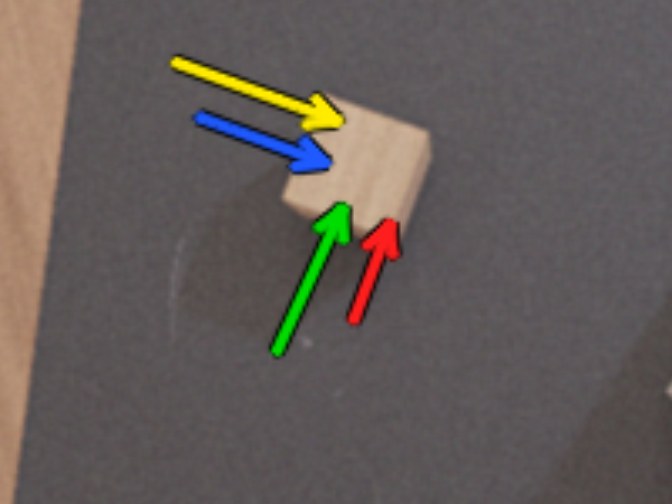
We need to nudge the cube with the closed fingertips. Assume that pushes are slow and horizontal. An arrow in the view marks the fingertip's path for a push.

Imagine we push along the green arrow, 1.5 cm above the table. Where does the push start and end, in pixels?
From [276, 351] to [342, 209]

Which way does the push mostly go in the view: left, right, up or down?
up

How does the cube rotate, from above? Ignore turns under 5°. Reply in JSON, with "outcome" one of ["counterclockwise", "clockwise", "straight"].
{"outcome": "straight"}
